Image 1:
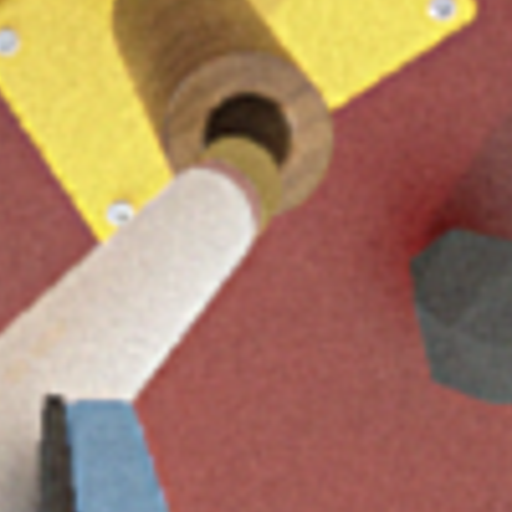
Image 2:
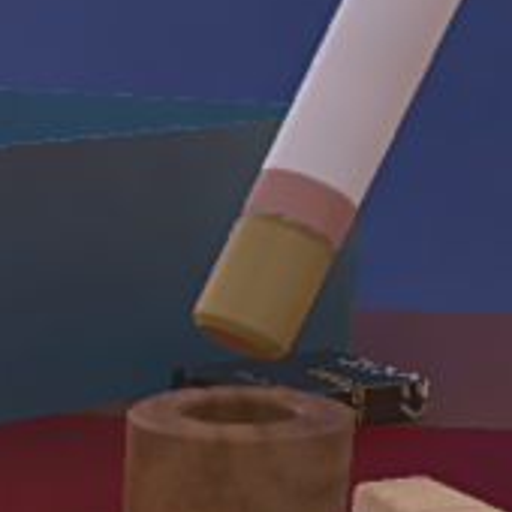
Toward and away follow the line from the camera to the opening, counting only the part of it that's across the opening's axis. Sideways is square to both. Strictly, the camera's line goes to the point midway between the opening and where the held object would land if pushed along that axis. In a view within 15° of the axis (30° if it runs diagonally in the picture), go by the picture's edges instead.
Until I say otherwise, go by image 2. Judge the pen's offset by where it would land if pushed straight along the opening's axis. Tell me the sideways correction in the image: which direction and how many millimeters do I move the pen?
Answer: Right, 1.0 mm

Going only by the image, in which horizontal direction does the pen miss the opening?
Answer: Leftward

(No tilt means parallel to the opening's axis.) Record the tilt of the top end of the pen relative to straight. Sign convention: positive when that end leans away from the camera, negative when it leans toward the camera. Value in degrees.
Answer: 21.8°

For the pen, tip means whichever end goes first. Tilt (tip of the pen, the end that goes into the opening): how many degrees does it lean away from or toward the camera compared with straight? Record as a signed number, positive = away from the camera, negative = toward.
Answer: -21.8°

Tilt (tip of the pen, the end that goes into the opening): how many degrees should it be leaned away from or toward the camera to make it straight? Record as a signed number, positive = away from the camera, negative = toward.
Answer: 21.8°

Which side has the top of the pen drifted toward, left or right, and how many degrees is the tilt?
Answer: Right, 22.0°

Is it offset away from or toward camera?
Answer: Away

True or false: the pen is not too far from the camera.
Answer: False

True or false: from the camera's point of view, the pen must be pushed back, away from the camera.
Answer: False
